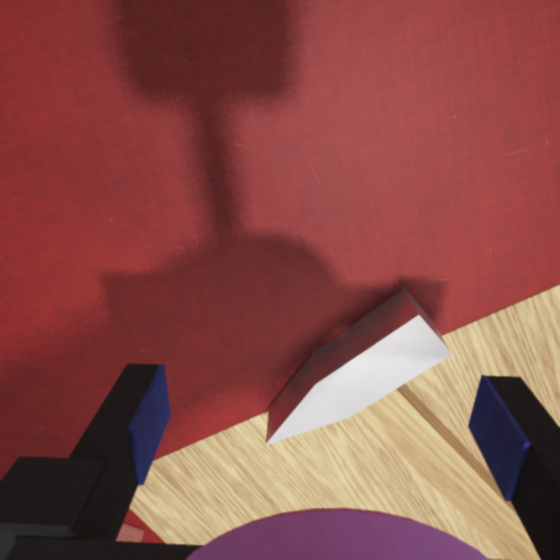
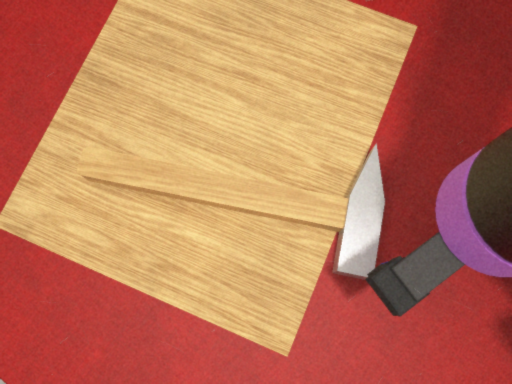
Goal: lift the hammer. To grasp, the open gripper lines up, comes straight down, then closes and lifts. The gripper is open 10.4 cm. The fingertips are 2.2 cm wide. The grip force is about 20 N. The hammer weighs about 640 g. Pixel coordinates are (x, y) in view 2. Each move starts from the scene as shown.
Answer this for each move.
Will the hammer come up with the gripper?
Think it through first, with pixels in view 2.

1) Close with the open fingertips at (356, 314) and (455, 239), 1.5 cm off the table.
Way in: clear.
Between the pads: nothing. They close 0.5 cm to the side of it.
Answer: No

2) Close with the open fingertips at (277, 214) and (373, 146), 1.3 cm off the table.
Way in: a finger hits the hammer at (279, 215).
Answer: No
